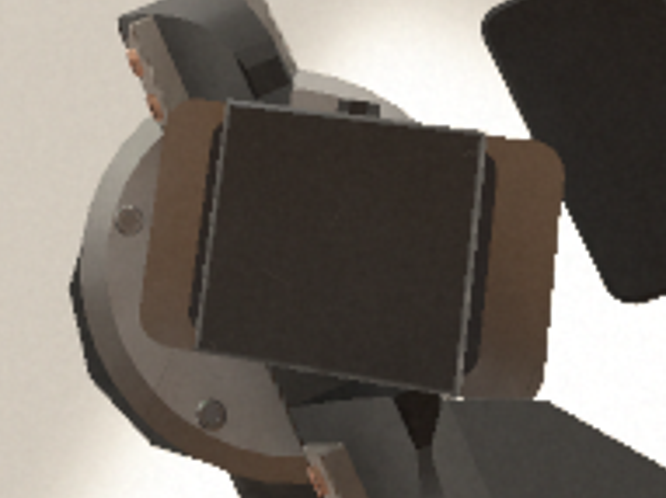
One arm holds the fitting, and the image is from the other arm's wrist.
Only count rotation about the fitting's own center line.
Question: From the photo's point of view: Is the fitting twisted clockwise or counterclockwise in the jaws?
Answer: Clockwise

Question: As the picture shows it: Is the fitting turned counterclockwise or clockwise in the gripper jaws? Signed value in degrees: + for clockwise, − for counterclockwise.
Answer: 32
